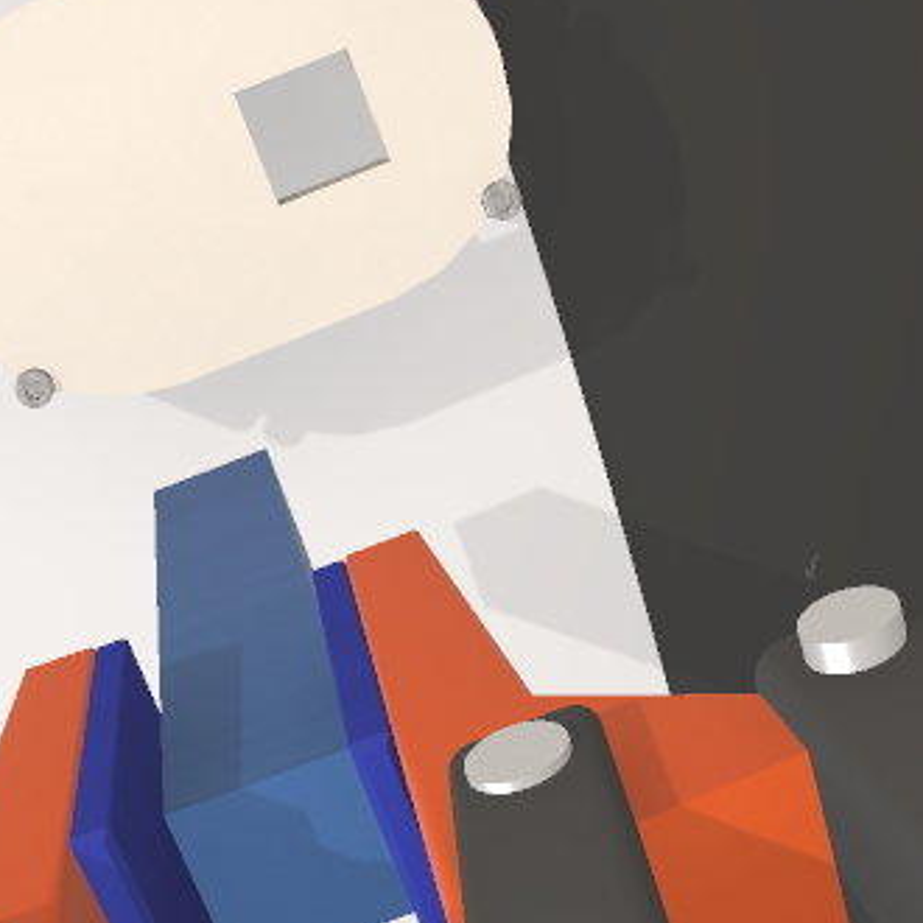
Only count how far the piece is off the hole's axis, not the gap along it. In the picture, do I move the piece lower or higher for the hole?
Move it higher in the picture.
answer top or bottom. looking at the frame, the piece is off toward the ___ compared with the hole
bottom
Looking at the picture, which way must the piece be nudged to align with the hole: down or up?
Up
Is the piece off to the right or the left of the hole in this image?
The left
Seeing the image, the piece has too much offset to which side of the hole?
The left
